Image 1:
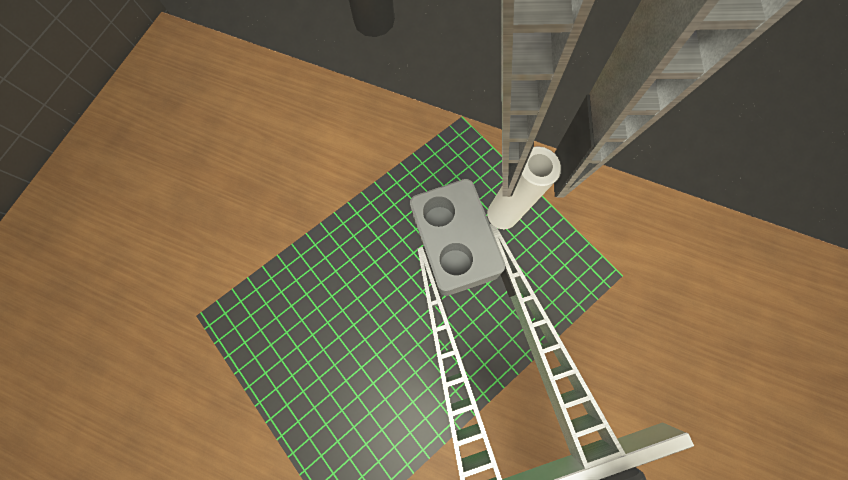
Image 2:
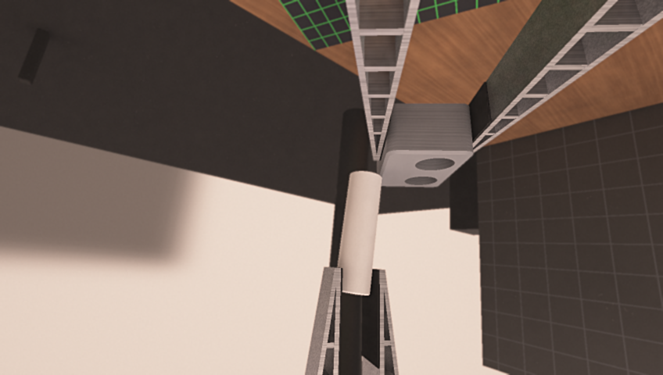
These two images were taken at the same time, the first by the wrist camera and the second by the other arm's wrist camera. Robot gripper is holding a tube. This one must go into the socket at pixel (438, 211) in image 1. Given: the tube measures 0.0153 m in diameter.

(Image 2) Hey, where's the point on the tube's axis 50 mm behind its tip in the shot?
[352, 284]
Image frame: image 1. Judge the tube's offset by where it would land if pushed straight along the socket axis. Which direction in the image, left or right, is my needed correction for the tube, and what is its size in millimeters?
Left, 31.5 mm
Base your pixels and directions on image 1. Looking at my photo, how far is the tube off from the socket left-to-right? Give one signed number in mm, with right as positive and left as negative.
+31.5 mm
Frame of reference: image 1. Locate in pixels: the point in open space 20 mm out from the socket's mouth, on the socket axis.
[437, 196]
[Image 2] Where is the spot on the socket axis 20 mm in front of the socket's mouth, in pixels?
[422, 219]
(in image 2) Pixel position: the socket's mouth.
[420, 181]
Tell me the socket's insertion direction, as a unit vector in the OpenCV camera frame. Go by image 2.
[0.04, -0.97, 0.25]
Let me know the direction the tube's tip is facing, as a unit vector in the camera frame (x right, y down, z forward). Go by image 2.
[0.15, -0.95, 0.27]
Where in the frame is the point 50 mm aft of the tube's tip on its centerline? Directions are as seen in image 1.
[537, 169]
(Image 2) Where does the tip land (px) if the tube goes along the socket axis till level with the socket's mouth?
[365, 172]
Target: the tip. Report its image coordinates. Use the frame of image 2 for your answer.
[365, 176]
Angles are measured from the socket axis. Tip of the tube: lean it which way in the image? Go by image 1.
Right
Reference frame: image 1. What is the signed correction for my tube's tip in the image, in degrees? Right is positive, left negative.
6°
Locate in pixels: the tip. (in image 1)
[502, 214]
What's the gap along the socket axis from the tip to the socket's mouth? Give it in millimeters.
2.1 mm
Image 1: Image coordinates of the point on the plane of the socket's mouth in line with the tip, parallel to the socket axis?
[502, 215]
